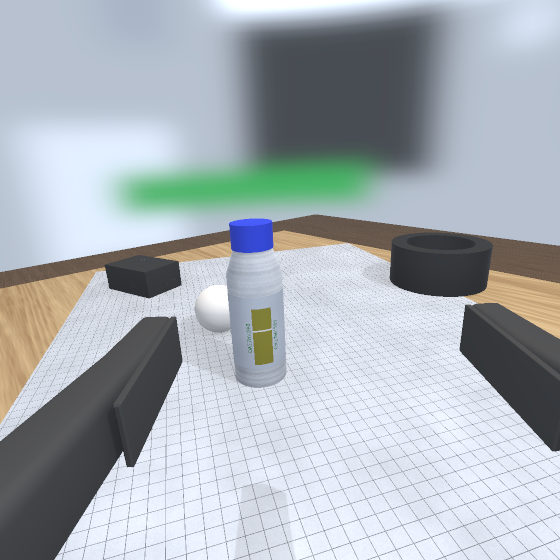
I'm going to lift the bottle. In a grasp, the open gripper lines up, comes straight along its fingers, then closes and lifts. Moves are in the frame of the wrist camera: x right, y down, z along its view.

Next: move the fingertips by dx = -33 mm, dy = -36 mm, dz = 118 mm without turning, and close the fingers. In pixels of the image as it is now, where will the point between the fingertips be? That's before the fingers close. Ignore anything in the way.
[245, 245]

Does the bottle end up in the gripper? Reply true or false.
false

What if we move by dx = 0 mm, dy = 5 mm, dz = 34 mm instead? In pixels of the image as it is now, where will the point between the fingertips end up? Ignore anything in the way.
[310, 334]

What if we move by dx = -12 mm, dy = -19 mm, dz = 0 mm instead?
[279, 267]
